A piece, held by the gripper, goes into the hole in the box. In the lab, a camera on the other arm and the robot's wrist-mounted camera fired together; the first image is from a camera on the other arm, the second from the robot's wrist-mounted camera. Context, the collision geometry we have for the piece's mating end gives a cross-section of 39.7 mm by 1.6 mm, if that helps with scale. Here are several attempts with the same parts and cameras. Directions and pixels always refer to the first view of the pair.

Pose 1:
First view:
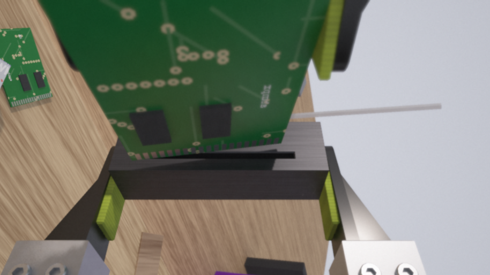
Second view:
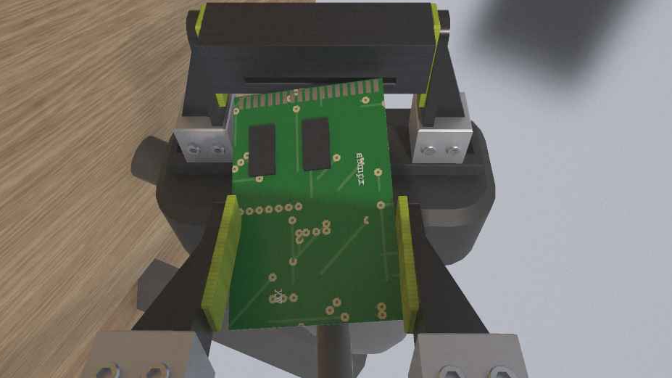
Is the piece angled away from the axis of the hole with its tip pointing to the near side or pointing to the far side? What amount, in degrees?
far side, 12.7°
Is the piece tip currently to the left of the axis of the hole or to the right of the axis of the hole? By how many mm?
left, 3.2 mm
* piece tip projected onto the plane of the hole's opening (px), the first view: [209, 155]

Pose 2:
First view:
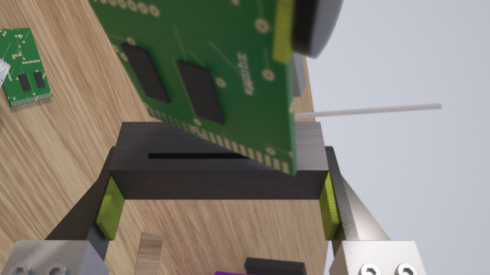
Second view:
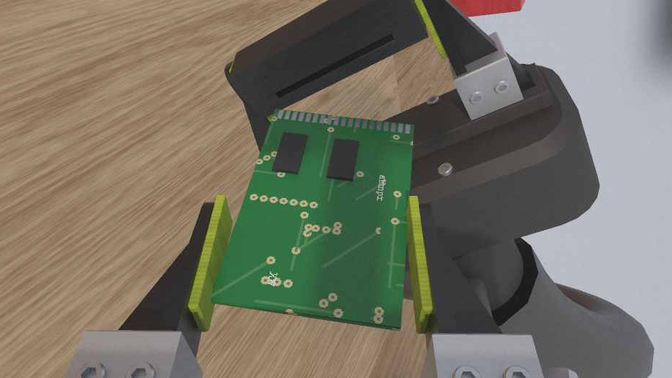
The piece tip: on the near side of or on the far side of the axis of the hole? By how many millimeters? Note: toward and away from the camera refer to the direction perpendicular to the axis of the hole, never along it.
near side, 7.5 mm
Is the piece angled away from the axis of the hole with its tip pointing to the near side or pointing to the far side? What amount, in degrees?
near side, 1.1°
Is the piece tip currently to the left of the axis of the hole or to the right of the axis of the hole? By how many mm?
left, 0.8 mm
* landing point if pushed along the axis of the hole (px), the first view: [220, 178]

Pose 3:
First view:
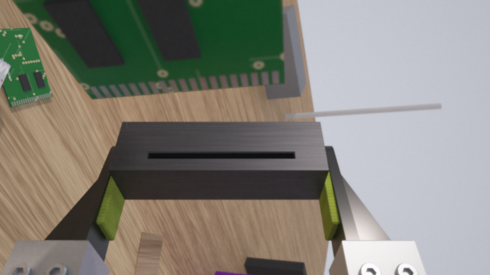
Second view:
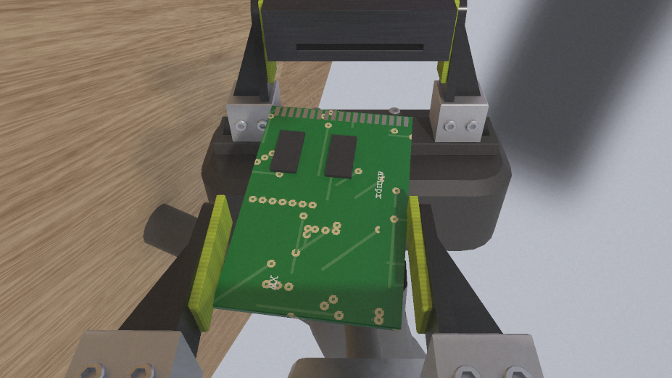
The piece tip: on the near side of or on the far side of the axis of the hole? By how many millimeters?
near side, 3.1 mm
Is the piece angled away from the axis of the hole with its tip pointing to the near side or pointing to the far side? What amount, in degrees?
far side, 6.5°
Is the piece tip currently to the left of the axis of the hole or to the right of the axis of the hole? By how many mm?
left, 6.0 mm
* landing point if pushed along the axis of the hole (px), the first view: [200, 167]
